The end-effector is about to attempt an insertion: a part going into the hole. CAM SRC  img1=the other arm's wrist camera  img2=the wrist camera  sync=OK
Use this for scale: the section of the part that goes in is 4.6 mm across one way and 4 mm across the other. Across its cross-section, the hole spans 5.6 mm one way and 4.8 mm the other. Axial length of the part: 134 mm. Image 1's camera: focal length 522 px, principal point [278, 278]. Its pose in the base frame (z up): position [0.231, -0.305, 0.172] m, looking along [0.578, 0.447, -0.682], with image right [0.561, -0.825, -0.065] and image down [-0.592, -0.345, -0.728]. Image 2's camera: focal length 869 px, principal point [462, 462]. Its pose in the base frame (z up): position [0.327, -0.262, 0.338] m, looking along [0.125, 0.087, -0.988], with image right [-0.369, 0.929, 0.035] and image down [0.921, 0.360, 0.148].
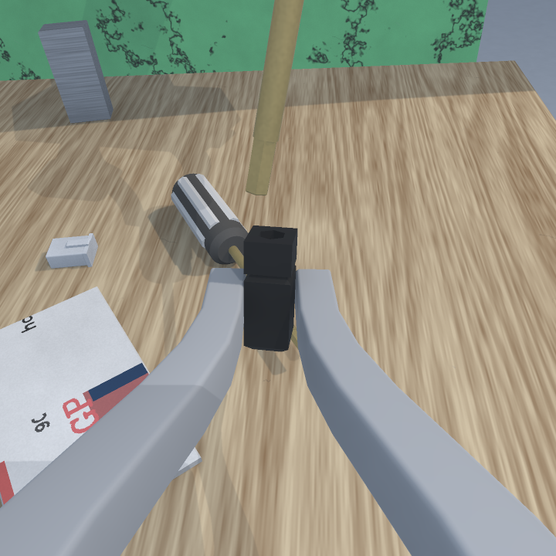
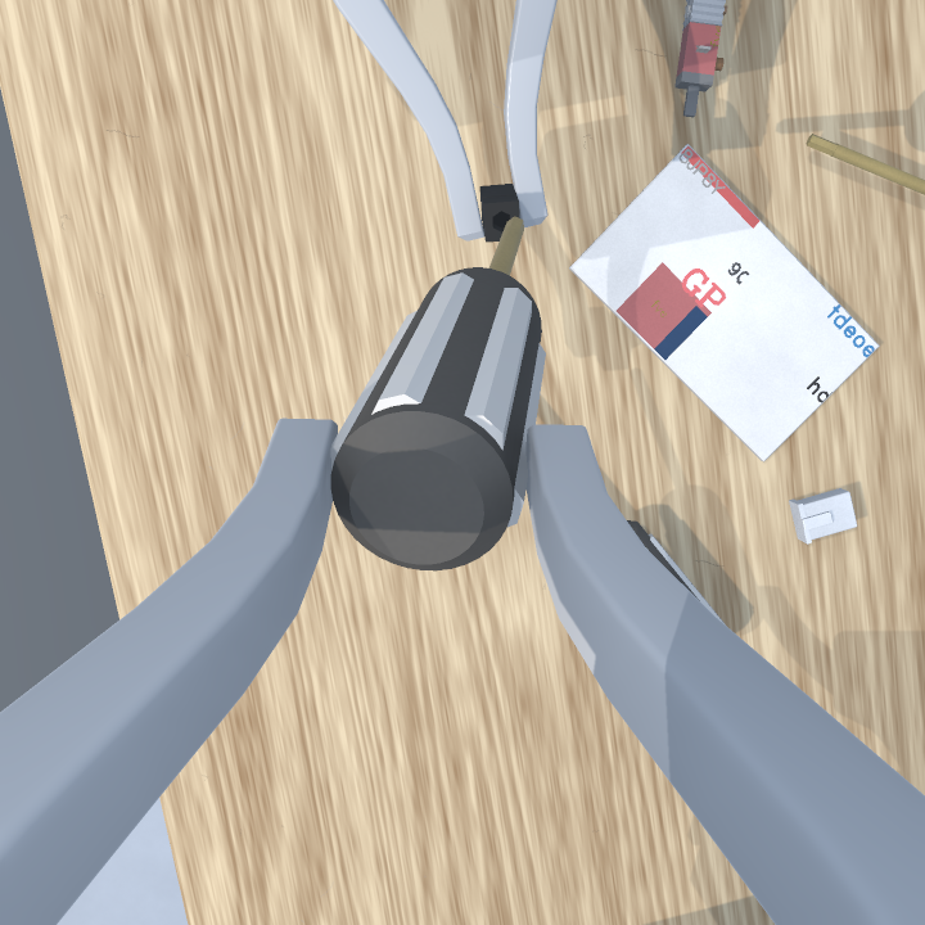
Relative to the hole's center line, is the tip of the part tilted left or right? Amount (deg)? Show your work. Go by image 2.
Tip at [515, 225]
50 mm back along its center line: [494, 286]
If it were straight, that would be at [534, 285]
The difference has a component of 40.1 px left
At about 5.07 px/mm, that's 40.1 / 5.07 = 7.9 mm
Its tail end leans asin(7.9 / 50) = 9° that way, so its tip points right
Final answer: Right, 9°
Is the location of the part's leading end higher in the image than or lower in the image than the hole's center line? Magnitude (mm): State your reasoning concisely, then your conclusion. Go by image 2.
Tip at [515, 225], hole at [502, 221]
Gap along the axis ≈ 8.4 mm
Pushed straight in, it lands at [513, 217]
Its miss has a component of 4.2 px up in the image
Scale that way ≈ 3.96 px/mm
Offset = 4.2 / 3.96 = 1.1 mm
Final answer: Higher, 1.1 mm
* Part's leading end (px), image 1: [256, 192]
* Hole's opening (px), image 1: [271, 234]
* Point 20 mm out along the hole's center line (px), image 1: [274, 127]
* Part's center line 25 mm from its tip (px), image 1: [281, 47]
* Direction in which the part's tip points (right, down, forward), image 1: [-0.18, 0.89, 0.42]
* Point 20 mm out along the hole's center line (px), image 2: [507, 241]
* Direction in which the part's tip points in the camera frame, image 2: [0.14, -0.48, 0.87]
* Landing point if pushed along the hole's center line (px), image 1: [256, 234]
